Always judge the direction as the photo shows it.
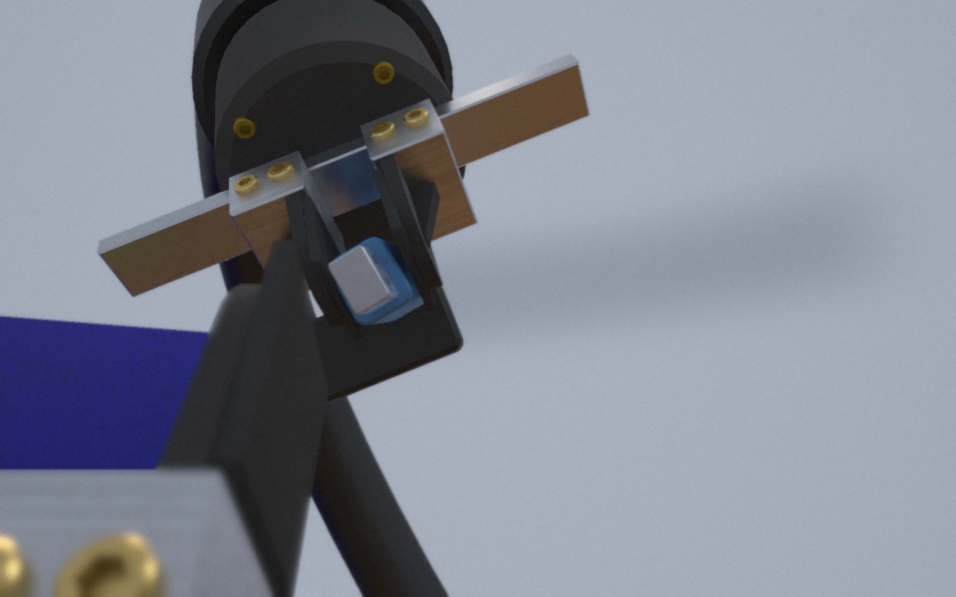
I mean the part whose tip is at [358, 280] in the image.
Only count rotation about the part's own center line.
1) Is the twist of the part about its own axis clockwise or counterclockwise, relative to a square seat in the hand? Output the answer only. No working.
Counterclockwise

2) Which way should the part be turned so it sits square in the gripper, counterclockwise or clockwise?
Clockwise

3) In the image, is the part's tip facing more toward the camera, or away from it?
Toward
